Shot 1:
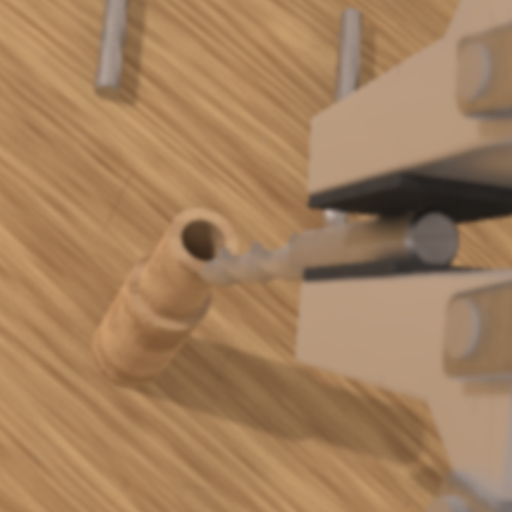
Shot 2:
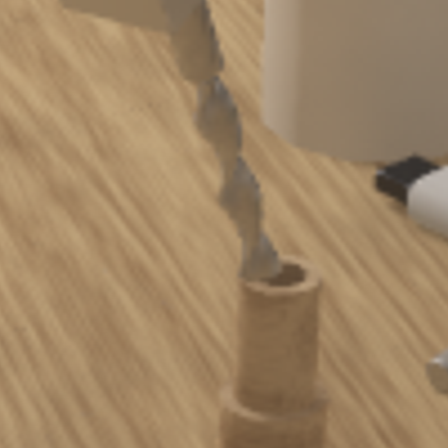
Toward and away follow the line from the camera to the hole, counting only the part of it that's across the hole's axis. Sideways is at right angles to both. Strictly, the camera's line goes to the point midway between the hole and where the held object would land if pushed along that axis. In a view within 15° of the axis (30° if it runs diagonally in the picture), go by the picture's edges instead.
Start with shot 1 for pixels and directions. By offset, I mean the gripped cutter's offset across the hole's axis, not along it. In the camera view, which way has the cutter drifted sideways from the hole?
To the right
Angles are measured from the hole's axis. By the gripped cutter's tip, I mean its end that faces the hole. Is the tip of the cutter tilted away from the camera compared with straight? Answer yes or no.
yes
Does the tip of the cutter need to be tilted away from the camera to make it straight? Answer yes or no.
no
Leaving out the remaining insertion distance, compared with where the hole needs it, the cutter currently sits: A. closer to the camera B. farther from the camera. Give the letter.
A
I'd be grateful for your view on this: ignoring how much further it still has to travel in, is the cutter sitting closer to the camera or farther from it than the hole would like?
closer
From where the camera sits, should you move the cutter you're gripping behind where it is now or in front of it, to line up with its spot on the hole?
Behind
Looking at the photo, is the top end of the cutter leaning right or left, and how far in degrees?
Right, 11.9°
